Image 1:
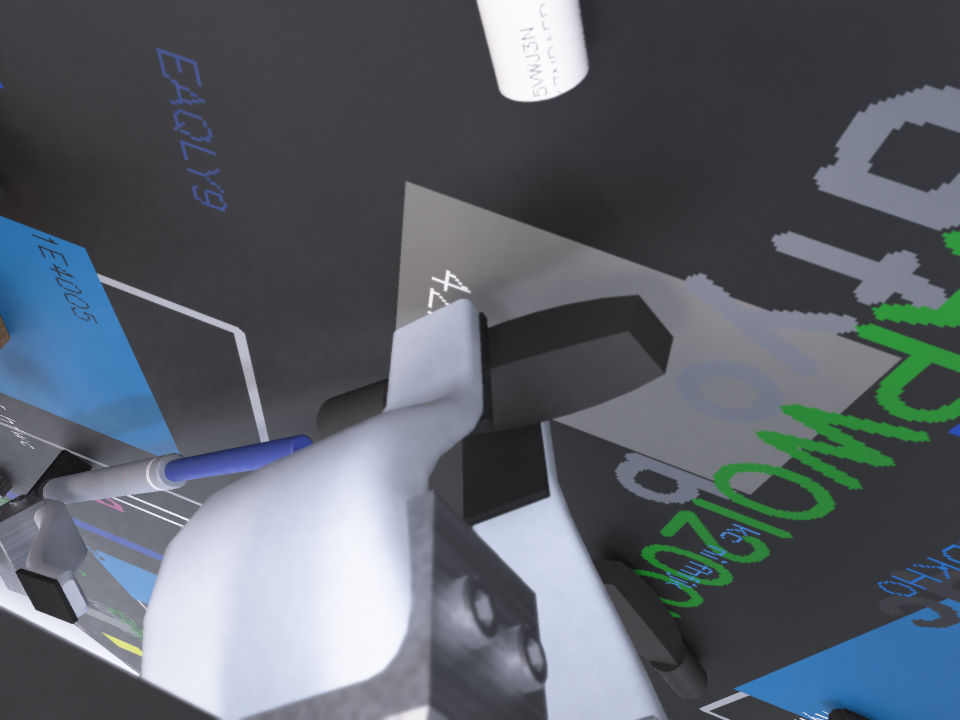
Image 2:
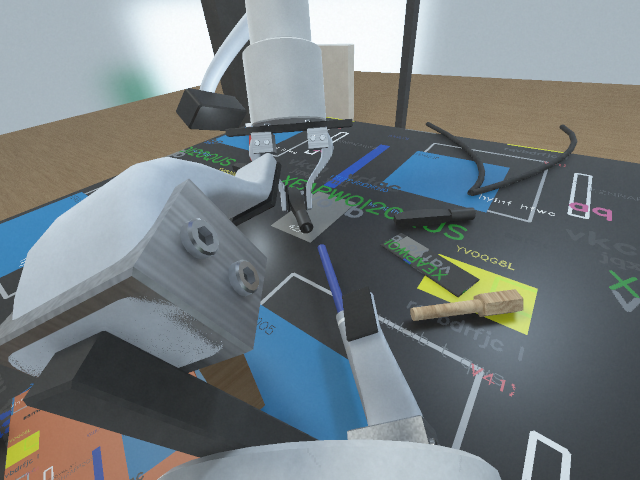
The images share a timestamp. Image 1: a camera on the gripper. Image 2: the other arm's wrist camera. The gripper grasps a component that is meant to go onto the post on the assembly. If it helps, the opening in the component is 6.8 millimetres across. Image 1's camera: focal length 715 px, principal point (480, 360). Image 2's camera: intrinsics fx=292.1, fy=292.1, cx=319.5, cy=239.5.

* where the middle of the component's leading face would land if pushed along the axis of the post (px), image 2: (312, 246)
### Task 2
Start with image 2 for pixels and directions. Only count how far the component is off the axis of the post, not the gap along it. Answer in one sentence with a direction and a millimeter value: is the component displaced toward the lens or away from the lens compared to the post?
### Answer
It is displaced 4 mm toward the lens.
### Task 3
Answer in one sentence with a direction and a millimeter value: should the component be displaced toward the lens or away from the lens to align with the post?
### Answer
It should be displaced 4 mm away from the lens.
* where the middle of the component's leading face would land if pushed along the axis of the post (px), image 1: (274, 438)
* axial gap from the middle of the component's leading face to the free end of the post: 25 mm
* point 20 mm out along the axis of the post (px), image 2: (316, 232)
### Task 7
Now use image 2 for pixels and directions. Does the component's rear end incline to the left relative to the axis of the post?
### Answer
yes
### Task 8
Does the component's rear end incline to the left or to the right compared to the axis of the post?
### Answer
left
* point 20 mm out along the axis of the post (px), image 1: (357, 438)
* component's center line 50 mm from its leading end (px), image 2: (295, 200)
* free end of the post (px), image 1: (303, 448)
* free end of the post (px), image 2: (321, 247)
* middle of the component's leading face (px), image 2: (306, 228)
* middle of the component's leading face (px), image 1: (341, 425)
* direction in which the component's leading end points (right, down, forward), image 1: [-0.69, 0.23, 0.68]
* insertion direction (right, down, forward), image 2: [0.20, 0.60, -0.77]
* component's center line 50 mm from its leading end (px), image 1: (529, 370)
